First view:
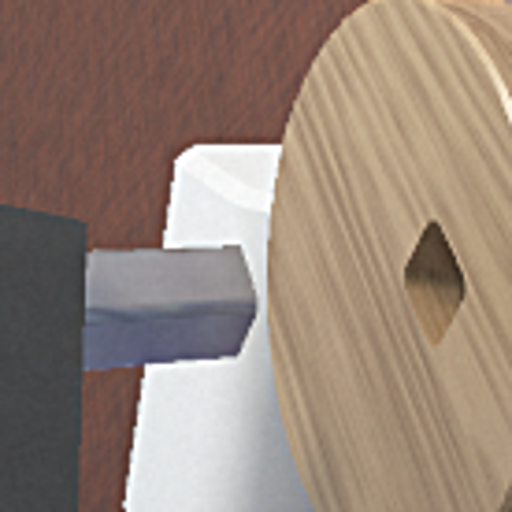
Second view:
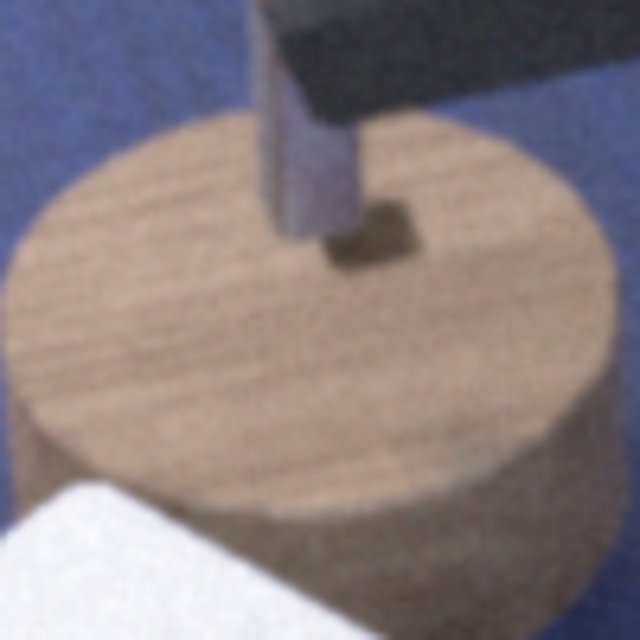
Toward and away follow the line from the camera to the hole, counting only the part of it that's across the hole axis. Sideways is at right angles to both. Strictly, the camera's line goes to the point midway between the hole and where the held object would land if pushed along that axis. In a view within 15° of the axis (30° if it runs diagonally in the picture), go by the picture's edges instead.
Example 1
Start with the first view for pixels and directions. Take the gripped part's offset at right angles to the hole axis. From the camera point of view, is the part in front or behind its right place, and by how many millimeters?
Behind, 13.8 mm
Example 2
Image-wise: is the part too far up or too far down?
Too far down
